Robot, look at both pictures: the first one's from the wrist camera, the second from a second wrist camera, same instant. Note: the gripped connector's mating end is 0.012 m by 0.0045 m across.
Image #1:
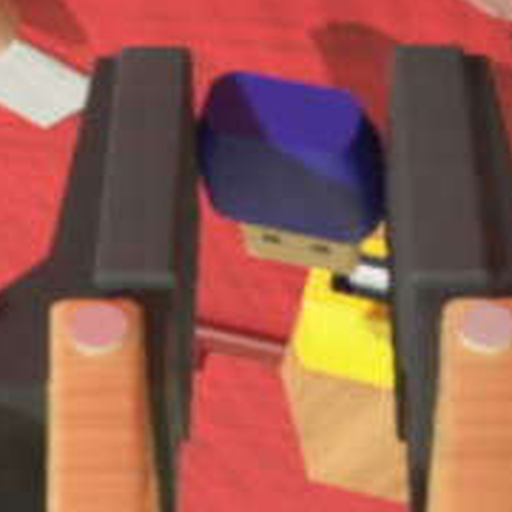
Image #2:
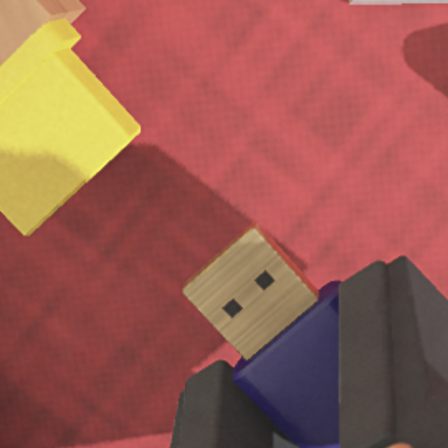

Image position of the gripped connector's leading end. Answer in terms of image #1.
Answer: (306, 247)
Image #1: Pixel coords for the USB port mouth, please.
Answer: (388, 281)
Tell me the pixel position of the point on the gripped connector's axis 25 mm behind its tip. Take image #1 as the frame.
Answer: (285, 137)
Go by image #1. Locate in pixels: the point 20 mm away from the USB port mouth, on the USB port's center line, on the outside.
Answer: (381, 206)
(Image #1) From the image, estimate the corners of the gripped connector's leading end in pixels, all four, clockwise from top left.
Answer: (258, 218), (365, 240), (355, 277), (247, 254)
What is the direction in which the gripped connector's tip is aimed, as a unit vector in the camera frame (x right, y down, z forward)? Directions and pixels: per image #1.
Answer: [0.09, 0.43, 0.90]
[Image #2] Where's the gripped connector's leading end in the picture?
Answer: (218, 255)
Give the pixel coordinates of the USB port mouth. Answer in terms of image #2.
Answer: (85, 182)
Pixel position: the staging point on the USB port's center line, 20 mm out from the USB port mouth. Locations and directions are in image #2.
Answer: (196, 301)
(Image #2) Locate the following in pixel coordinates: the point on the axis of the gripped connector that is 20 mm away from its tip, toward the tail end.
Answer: (326, 373)
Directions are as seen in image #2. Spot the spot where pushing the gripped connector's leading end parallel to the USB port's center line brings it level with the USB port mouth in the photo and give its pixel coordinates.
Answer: (121, 149)
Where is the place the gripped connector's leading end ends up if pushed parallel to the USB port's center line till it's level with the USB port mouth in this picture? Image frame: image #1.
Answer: (317, 307)
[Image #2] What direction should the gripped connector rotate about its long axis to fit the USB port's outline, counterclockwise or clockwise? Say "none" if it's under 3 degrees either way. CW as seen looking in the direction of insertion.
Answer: none
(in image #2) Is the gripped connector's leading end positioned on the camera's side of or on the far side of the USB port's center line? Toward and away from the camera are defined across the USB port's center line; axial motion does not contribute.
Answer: Camera's side
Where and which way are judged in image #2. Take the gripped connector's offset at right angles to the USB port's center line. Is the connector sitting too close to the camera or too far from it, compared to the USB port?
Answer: Too close
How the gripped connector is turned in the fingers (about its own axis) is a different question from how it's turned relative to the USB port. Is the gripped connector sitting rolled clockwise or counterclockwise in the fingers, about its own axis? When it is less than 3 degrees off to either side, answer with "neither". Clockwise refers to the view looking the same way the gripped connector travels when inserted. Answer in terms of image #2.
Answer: Clockwise
